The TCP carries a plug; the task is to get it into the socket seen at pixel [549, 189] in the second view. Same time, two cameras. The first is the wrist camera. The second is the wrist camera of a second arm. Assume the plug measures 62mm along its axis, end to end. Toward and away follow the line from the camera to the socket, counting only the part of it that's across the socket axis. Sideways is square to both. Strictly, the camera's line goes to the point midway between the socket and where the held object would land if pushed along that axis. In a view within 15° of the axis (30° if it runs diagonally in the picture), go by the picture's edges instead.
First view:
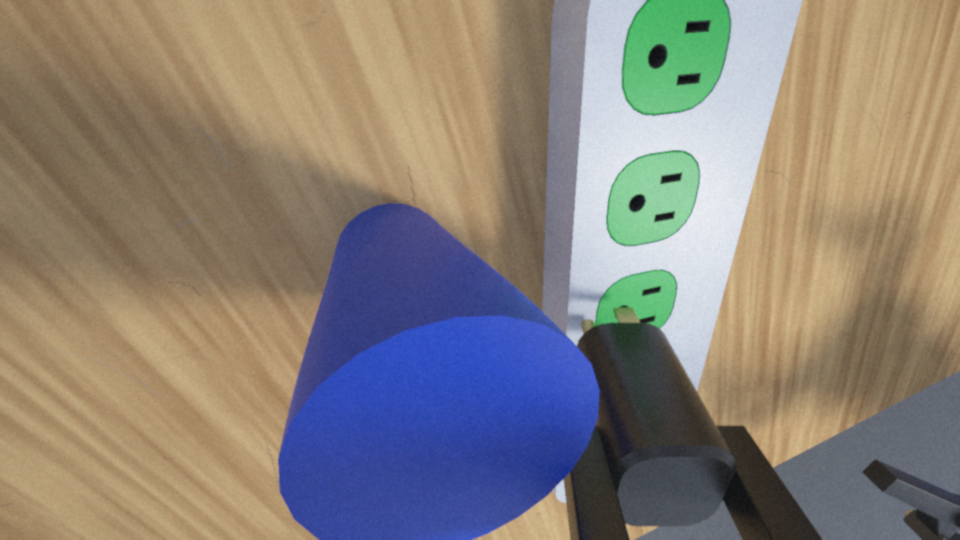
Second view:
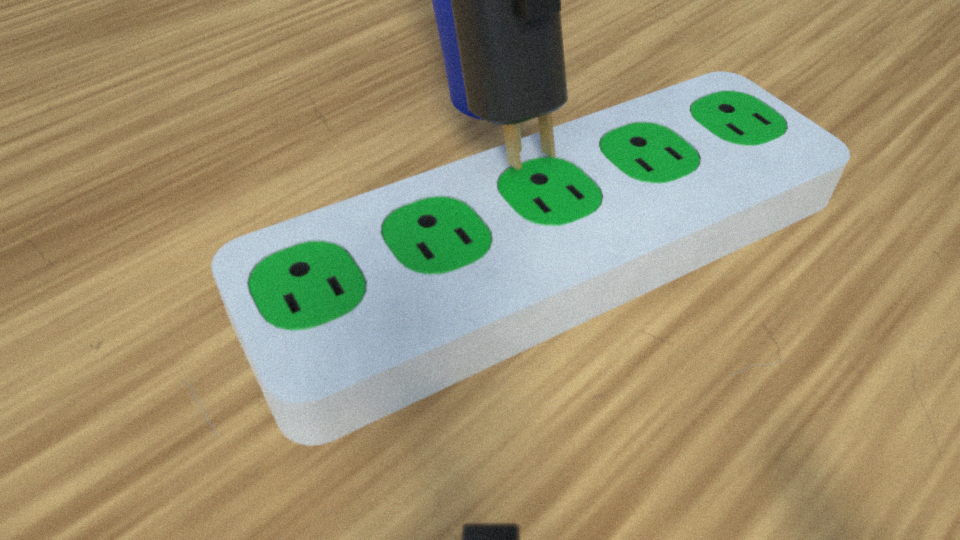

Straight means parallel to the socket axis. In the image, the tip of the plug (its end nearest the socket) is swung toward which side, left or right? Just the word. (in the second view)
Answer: right

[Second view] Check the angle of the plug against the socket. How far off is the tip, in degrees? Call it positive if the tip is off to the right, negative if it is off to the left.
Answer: +11°

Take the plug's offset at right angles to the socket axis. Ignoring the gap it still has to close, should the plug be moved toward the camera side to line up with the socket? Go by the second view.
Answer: Yes

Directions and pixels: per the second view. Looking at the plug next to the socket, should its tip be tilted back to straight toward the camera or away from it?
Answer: Its tip should be tilted back away from the camera.

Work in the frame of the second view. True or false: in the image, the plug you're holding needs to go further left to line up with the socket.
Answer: False
